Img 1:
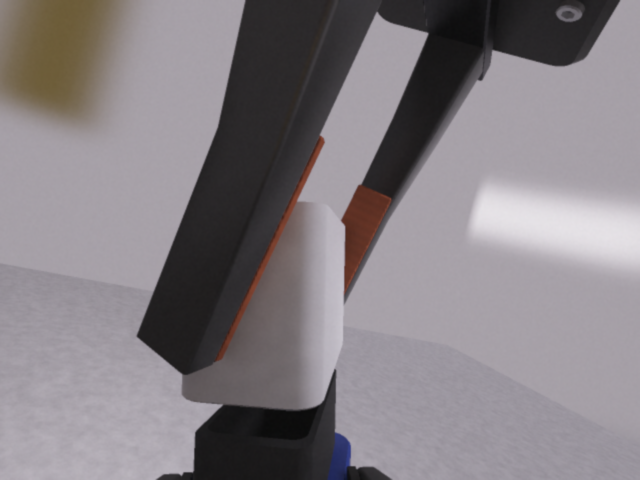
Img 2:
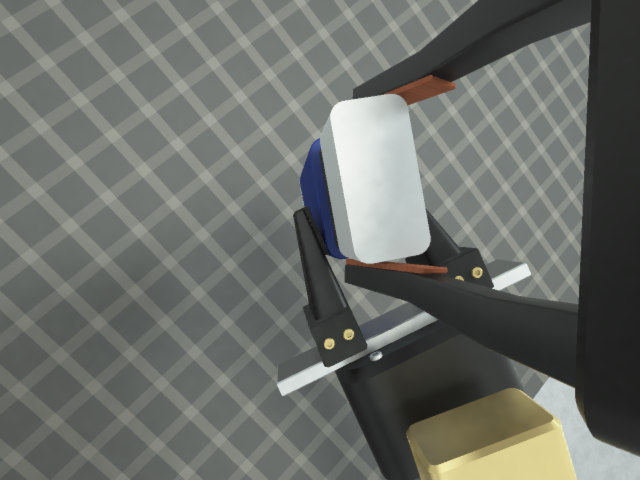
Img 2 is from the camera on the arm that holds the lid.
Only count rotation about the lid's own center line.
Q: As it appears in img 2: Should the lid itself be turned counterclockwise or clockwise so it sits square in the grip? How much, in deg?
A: 13° clockwise

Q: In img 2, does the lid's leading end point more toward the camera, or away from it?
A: Away
